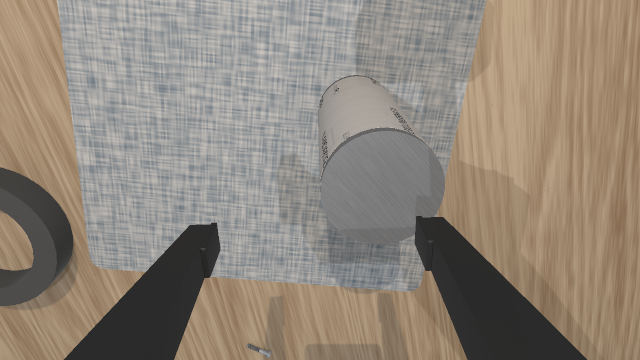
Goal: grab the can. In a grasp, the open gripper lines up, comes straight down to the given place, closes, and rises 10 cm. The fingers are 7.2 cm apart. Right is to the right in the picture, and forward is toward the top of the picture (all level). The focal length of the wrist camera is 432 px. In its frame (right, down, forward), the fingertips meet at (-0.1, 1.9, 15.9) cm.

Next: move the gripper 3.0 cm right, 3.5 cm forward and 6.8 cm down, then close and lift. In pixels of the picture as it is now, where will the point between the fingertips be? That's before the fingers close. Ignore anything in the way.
(378, 97)

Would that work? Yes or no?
No
